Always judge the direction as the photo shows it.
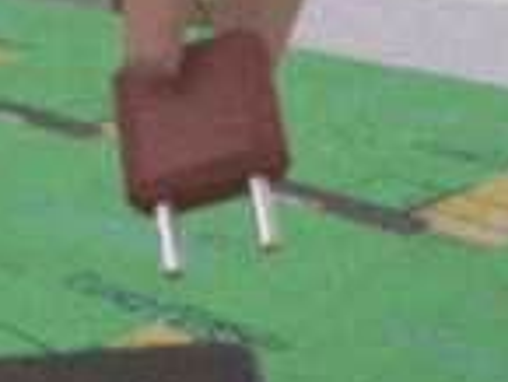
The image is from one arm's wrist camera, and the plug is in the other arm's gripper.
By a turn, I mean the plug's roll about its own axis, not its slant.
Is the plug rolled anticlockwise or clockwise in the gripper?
Clockwise
